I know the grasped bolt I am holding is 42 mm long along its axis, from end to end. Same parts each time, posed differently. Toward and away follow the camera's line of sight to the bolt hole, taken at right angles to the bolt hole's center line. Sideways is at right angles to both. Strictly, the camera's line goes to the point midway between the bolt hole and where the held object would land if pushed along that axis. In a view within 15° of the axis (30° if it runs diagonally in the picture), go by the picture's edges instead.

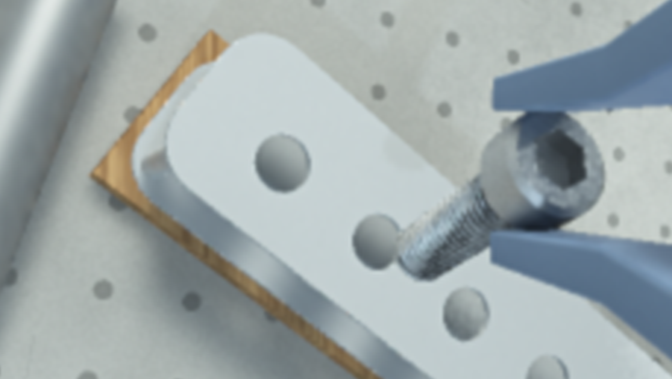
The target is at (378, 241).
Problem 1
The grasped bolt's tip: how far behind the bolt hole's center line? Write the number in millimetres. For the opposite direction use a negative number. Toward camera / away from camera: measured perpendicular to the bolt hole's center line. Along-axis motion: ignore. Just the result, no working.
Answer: -7.6

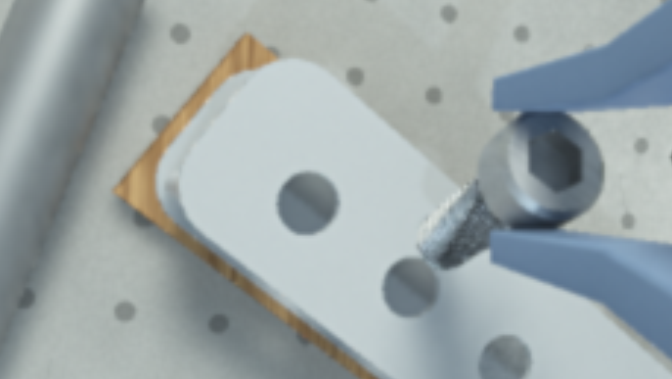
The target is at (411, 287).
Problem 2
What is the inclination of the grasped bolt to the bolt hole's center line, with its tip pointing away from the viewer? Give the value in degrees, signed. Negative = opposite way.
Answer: 7

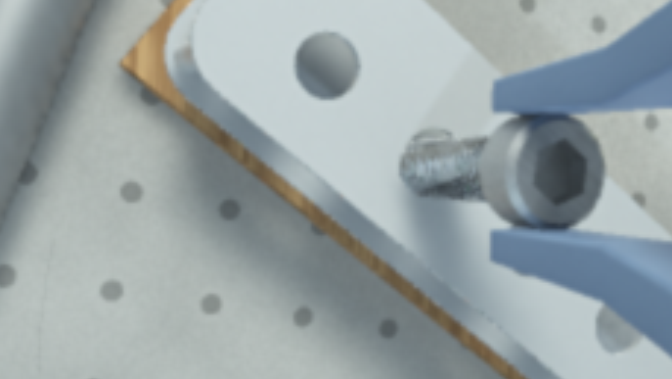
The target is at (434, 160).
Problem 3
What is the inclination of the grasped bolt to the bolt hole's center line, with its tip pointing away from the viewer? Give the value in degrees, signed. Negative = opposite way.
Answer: -2
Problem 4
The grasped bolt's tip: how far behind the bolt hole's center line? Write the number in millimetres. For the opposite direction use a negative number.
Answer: -1.9

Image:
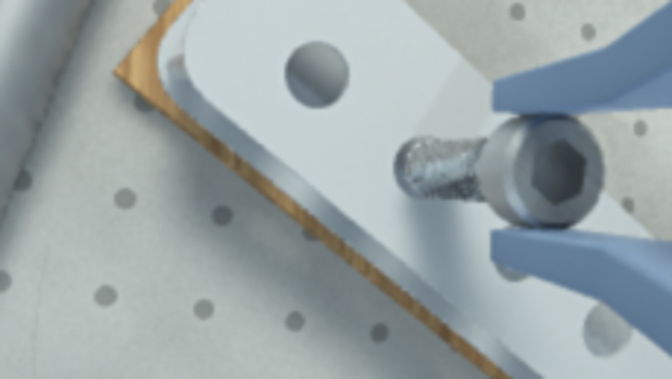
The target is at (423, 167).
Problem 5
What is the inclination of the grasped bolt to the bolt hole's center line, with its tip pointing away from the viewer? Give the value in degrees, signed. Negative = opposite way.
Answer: 0
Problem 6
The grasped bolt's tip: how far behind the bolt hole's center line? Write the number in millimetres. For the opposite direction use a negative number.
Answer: 0.0

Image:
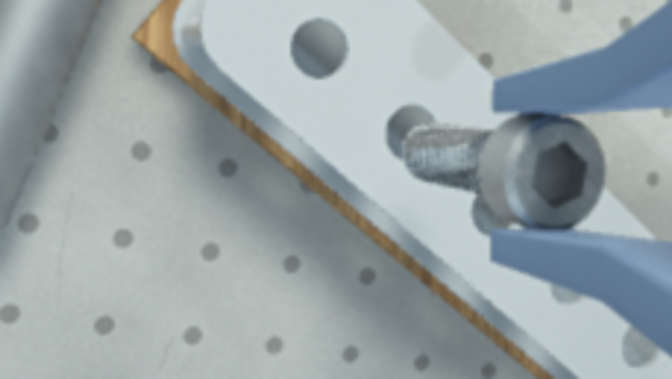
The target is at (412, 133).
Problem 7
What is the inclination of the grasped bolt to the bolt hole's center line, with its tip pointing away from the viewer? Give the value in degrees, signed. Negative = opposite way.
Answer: 0
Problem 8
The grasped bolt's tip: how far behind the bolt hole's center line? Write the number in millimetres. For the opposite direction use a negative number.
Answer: -6.9

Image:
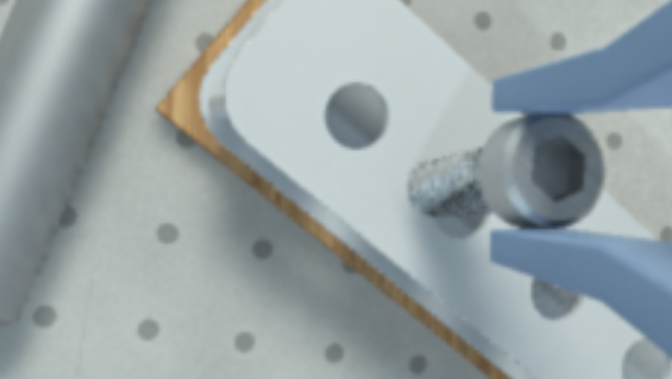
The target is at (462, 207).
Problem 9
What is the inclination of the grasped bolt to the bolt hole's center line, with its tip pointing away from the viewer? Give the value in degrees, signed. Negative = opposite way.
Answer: -1
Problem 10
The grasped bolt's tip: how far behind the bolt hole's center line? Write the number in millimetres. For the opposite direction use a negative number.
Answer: -6.0

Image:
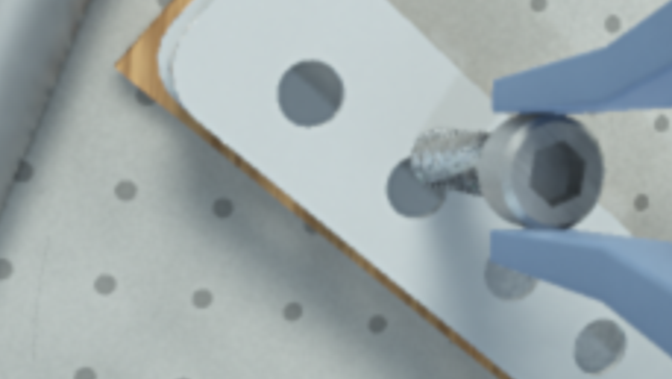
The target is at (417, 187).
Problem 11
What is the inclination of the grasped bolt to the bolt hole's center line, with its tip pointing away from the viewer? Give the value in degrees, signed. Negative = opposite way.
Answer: 0
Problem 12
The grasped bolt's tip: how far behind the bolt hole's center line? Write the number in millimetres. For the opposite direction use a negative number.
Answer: 0.6
